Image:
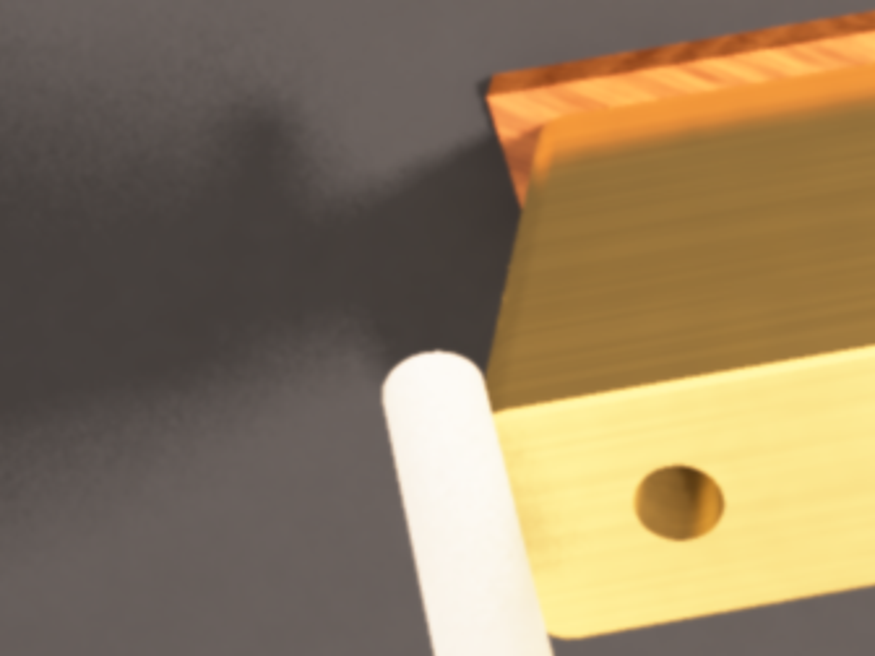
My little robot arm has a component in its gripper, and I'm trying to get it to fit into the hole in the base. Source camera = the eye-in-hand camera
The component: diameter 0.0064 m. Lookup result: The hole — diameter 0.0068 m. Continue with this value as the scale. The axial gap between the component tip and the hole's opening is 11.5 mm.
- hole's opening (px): (679, 503)
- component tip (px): (434, 392)
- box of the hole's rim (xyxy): [633, 465, 724, 541]
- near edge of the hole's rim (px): (686, 465)
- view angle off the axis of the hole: 32 degrees
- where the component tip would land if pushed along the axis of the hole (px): (454, 312)
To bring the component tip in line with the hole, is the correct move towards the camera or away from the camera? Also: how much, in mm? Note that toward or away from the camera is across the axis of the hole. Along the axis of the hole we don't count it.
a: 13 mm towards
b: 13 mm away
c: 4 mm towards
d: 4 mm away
b
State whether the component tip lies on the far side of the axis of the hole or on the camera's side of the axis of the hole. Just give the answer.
camera's side
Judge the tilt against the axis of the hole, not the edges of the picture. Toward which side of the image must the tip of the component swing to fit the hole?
Right
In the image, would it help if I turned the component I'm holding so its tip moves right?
Yes
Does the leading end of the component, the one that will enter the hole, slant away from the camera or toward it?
toward
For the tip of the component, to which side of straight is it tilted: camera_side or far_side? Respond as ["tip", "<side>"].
["tip", "camera_side"]
